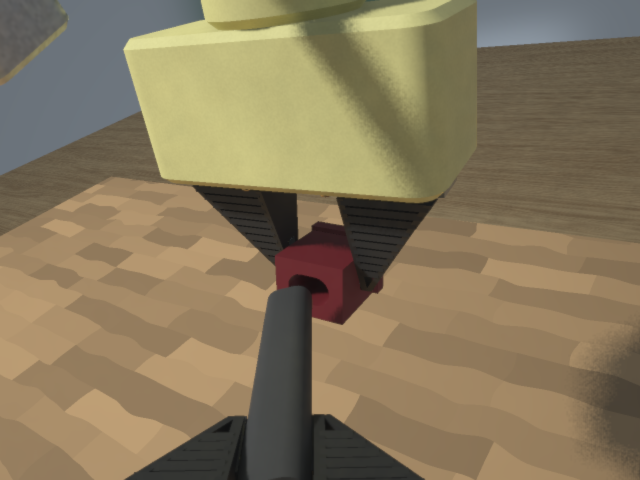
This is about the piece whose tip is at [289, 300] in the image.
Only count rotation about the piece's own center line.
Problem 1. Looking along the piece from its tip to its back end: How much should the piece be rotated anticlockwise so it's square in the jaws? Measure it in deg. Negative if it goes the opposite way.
+13
